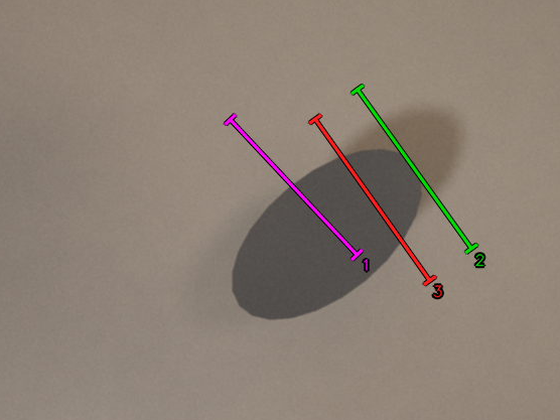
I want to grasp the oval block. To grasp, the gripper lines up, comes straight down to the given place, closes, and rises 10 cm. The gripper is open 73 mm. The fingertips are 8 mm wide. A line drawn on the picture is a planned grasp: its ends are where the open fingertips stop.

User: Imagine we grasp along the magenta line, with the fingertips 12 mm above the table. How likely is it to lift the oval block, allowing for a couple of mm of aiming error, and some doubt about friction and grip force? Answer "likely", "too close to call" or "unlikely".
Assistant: unlikely
